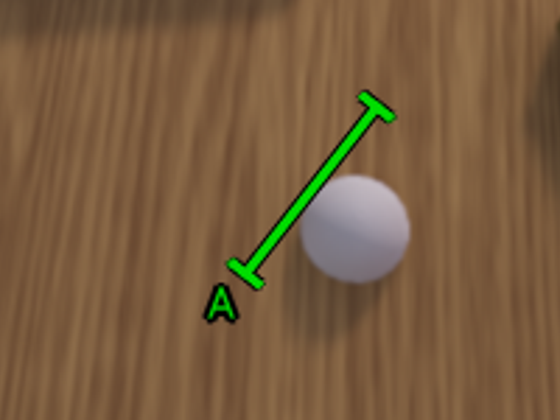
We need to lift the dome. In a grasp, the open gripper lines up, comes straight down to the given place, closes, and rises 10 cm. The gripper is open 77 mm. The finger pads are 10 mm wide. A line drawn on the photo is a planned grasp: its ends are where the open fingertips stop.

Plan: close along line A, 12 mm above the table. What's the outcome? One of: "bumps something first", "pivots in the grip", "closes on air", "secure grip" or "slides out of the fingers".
closes on air
